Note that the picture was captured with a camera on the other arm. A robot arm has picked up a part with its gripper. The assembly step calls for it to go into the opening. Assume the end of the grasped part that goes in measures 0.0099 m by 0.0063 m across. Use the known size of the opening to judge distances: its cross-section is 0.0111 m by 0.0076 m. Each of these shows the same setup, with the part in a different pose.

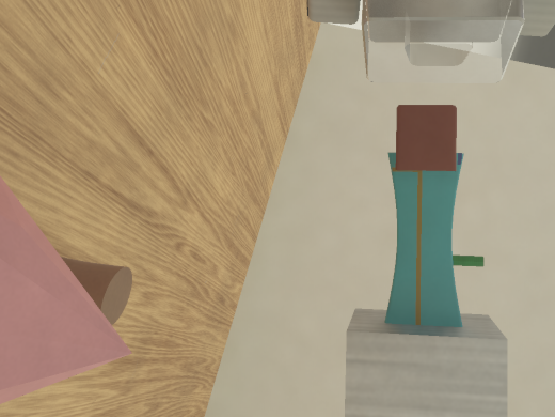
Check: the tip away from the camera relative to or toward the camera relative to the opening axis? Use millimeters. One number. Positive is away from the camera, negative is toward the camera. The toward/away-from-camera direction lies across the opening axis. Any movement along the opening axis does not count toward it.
2.6
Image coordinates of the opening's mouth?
(437,55)
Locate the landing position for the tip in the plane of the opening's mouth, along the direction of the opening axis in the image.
(426,63)
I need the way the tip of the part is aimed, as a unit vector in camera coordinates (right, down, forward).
[0.02, -1.00, 0.07]

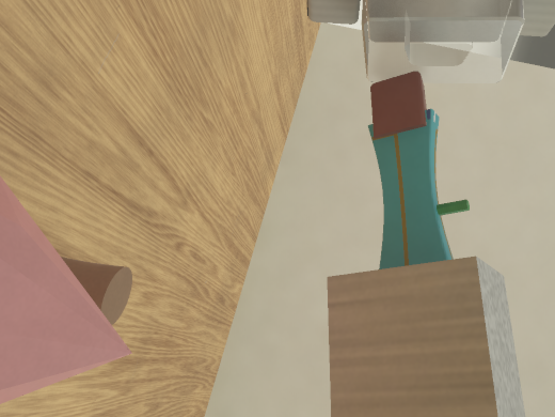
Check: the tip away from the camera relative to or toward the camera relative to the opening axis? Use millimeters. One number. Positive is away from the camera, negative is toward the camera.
9.3
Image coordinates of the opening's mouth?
(437,55)
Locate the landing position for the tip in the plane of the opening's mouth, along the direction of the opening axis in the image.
(399,81)
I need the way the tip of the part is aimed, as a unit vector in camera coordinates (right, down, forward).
[-0.03, -0.92, 0.39]

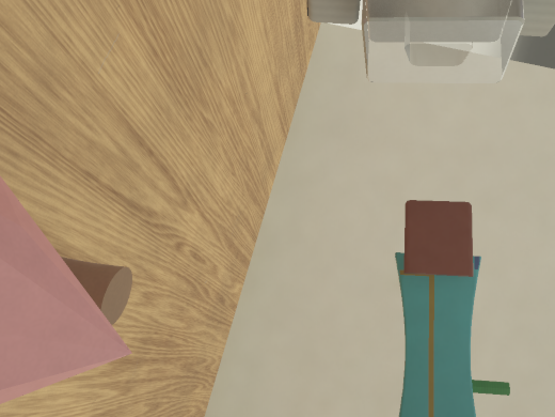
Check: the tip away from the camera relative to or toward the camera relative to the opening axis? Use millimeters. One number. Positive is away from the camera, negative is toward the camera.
0.0
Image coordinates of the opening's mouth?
(437,55)
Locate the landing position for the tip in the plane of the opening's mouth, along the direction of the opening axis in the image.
(437,55)
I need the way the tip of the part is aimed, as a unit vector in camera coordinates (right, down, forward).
[0.06, -0.94, 0.33]

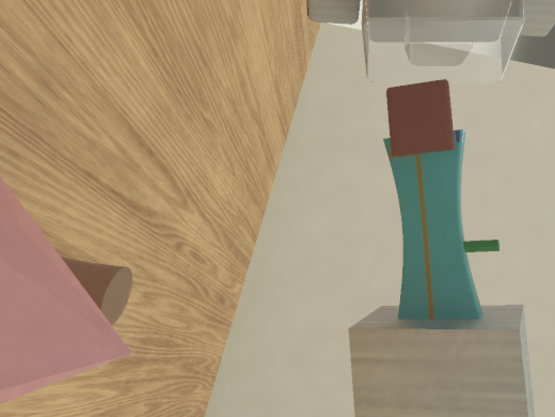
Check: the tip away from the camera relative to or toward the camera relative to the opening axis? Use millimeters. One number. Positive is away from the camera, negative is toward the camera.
-4.0
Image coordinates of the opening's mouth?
(437,55)
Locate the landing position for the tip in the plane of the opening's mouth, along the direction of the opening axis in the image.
(420,43)
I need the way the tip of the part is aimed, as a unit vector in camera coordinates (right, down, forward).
[-0.07, -0.99, 0.09]

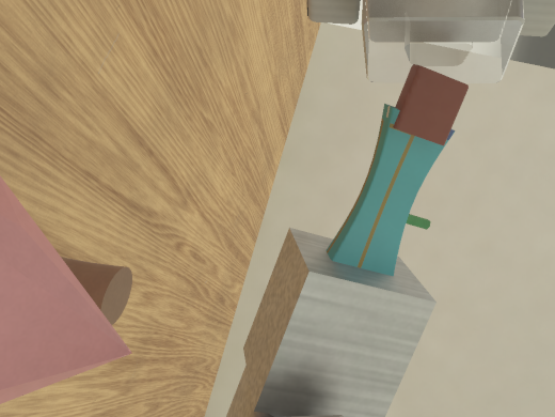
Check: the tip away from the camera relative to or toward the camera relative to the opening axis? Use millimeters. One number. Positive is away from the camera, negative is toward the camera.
-0.5
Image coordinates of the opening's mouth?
(437,55)
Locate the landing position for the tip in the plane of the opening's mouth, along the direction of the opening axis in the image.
(438,53)
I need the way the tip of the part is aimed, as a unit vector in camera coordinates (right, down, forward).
[0.36, -0.92, -0.18]

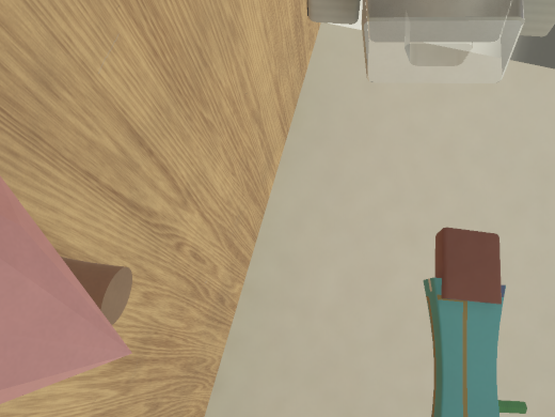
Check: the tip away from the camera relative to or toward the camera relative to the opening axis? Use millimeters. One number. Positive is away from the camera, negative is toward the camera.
6.9
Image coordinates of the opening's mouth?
(437,55)
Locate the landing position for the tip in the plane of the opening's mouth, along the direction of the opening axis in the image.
(461,73)
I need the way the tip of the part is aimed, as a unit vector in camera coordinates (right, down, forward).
[0.07, -0.94, 0.33]

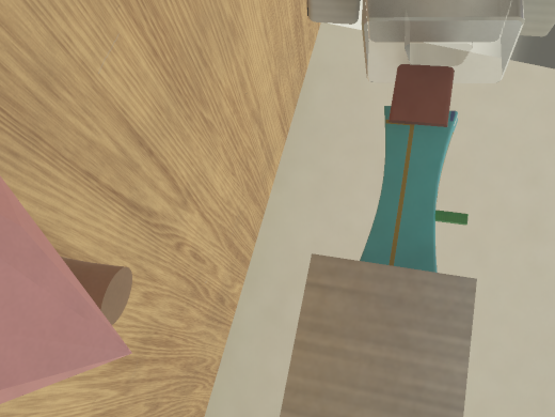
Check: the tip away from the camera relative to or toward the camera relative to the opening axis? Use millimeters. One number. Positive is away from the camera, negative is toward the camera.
4.3
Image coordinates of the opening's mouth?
(437,55)
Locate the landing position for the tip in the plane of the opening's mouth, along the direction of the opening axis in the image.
(426,67)
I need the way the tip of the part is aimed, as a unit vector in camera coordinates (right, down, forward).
[0.18, -0.93, 0.31]

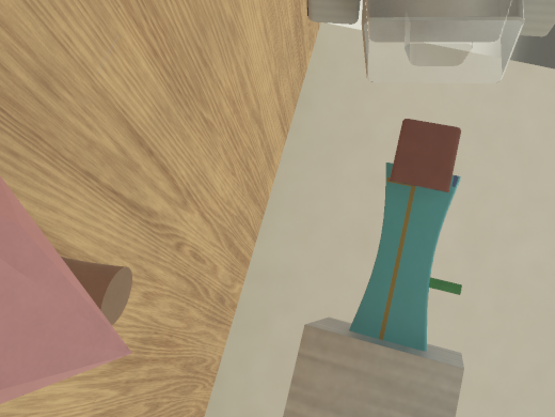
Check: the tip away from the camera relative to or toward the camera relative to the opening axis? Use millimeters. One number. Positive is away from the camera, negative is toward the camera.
4.5
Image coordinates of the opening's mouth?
(437,55)
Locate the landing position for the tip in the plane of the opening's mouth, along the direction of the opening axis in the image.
(432,68)
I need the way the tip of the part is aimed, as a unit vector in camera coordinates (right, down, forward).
[0.23, -0.96, 0.16]
